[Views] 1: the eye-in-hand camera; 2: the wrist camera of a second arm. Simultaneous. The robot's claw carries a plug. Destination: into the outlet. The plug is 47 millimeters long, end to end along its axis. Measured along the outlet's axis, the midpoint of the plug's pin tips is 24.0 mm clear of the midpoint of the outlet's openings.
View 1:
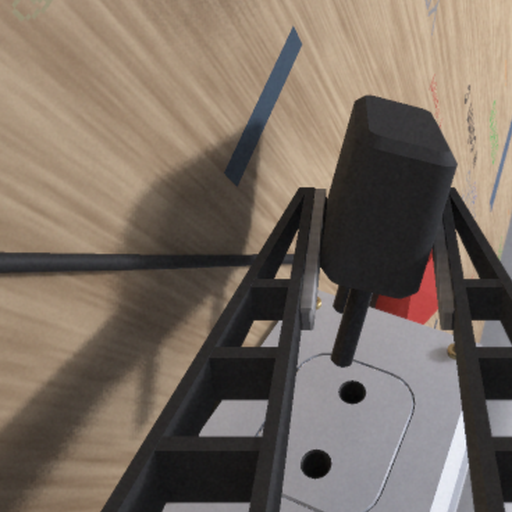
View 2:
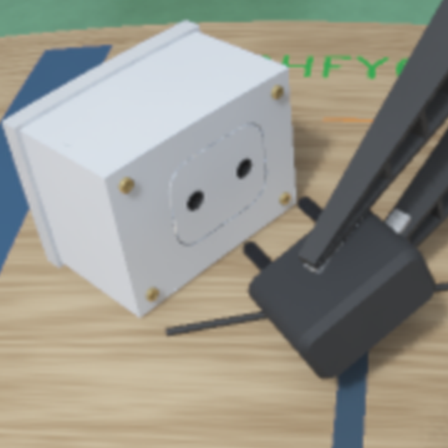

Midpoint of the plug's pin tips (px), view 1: (341, 334)
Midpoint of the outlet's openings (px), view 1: (335, 425)
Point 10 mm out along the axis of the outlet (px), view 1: (336, 392)
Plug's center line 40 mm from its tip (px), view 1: (393, 154)
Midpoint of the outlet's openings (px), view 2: (220, 184)
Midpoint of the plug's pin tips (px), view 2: (276, 224)
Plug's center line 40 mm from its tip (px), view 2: (356, 302)
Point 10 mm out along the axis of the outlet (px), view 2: (245, 197)
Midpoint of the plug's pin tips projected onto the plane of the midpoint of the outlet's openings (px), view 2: (214, 190)
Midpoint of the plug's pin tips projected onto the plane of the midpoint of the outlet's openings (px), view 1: (337, 415)
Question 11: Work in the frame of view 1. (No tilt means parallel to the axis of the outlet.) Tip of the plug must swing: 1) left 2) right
2
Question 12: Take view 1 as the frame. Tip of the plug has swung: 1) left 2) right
1
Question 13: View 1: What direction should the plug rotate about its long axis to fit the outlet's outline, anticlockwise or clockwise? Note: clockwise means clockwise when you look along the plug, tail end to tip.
Clockwise
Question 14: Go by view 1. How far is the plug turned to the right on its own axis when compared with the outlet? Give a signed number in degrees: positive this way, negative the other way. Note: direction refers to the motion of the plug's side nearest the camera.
21
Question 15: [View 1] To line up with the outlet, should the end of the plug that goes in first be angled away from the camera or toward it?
away
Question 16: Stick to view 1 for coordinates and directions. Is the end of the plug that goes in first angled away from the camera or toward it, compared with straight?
toward
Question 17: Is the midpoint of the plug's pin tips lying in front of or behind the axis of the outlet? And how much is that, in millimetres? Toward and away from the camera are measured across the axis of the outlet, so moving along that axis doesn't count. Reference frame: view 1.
Behind, 3 mm
